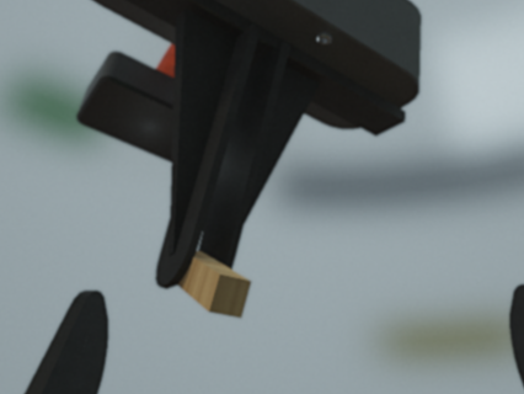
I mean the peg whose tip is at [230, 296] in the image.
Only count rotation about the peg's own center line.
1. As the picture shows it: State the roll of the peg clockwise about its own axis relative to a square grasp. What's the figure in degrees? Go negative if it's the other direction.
-7
